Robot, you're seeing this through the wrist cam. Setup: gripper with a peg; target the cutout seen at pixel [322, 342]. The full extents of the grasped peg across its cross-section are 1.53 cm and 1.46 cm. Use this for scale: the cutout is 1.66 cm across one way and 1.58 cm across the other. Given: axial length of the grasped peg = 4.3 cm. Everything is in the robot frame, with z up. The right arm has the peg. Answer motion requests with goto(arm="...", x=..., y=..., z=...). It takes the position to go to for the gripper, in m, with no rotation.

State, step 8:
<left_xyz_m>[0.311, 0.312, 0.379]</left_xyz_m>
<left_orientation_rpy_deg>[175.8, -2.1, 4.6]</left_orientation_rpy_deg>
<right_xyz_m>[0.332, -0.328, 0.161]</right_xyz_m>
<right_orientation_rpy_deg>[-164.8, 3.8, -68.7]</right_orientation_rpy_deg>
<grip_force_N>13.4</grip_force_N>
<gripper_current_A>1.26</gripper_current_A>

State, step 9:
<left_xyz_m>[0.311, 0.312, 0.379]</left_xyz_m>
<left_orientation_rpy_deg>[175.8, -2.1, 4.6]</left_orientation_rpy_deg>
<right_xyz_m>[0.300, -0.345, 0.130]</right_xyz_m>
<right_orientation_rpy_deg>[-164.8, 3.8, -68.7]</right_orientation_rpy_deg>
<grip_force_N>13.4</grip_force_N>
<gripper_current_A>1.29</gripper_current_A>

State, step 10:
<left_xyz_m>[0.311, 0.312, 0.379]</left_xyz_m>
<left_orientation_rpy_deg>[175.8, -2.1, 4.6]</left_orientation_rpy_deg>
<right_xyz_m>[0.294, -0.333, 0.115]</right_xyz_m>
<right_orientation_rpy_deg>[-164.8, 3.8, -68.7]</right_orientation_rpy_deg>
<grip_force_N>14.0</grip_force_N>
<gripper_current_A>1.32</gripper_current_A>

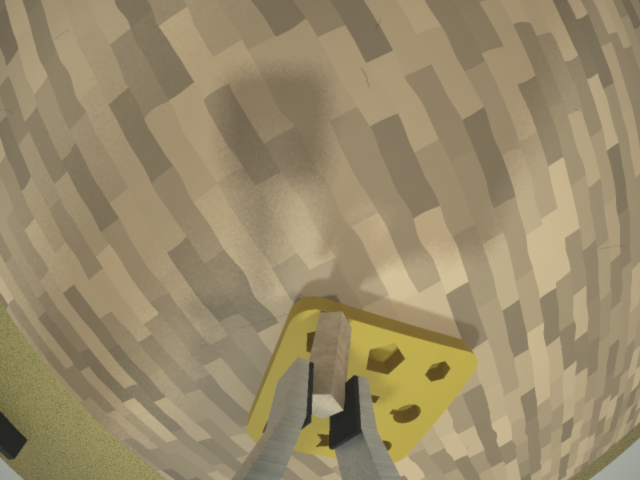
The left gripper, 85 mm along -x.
goto(arm="left", x=0.226, y=0.312, z=0.379)

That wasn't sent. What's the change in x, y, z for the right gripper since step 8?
[-0.038, -0.005, -0.046]
